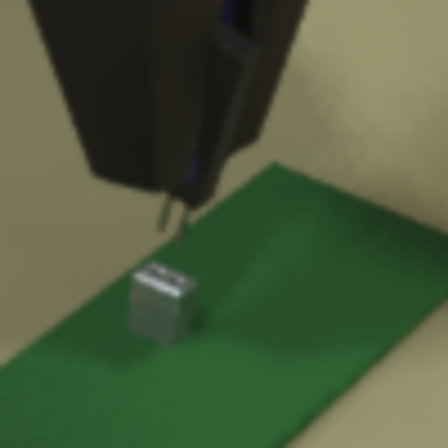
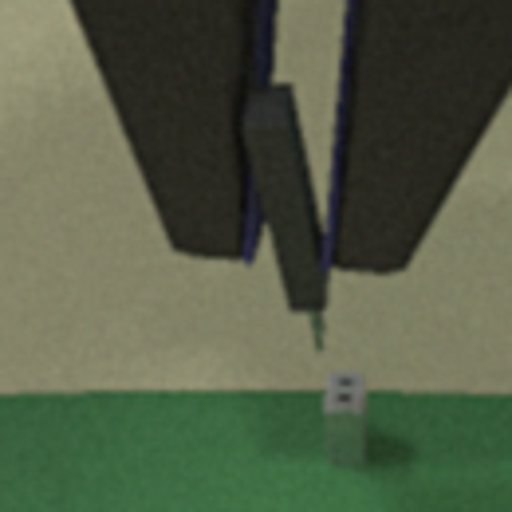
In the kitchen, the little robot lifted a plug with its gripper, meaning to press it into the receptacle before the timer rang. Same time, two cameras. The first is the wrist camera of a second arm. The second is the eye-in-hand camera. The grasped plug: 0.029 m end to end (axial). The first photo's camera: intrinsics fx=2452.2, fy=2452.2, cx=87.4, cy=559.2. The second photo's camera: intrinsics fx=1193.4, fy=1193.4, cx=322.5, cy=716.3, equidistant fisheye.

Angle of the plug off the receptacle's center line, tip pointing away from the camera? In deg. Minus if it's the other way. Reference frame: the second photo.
11
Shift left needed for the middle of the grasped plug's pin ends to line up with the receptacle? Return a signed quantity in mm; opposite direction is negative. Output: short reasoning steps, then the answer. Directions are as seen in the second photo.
Tip at (321, 339), receptacle at (345, 389)
Gap along the axis ≈ 6.9 mm
Pushed straight in, it lands at (324, 393)
Its miss has a component of 21.8 px left
Scale that way ≈ 9.82 px/mm
Offset = 21.8 / 9.82 = 2.2 mm
Final answer: -2.2
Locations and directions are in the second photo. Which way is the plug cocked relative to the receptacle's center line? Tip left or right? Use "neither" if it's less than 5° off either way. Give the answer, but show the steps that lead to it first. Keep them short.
Tip at (321, 339)
20 mm back along its center line: (286, 184)
If it were straight, that would be at (314, 159)
The difference has a component of 28.2 px left
At about 11.58 px/mm, that's 28.2 / 11.58 = 2.4 mm
Its top leans asin(2.4 / 20) = 7° that way, so its tip points right
Final answer: right
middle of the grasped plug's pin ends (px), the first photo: (169, 235)
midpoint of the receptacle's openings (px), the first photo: (165, 276)
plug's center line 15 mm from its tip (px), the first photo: (199, 137)
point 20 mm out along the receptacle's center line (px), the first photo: (187, 125)
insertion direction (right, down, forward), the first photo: [-0.10, 0.77, 0.63]
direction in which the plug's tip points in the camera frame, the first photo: [-0.20, 0.62, 0.76]
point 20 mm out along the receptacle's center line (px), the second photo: (341, 220)
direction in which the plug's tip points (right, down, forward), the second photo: [0.15, 0.42, 0.89]
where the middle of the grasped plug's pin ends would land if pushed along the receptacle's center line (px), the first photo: (161, 286)
